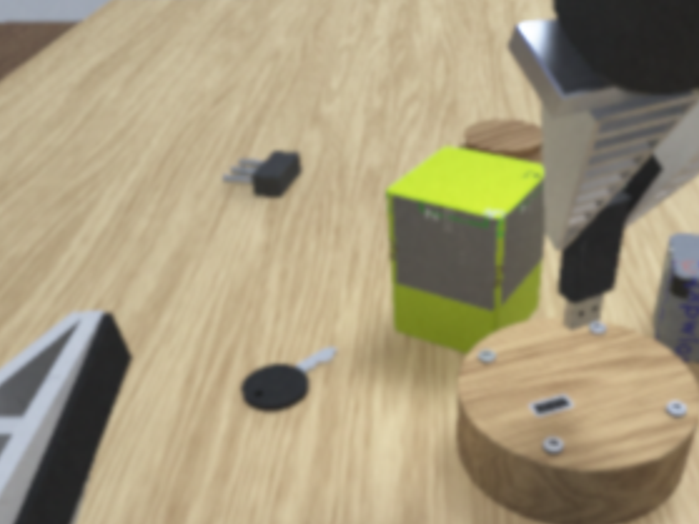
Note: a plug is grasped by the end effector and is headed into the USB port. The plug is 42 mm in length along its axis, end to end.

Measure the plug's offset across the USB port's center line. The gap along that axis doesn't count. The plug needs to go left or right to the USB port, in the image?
Left

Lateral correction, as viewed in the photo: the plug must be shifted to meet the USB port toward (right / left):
Left

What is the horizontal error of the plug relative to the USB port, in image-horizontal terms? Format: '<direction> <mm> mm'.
right 6 mm

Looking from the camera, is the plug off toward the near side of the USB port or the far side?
Far side
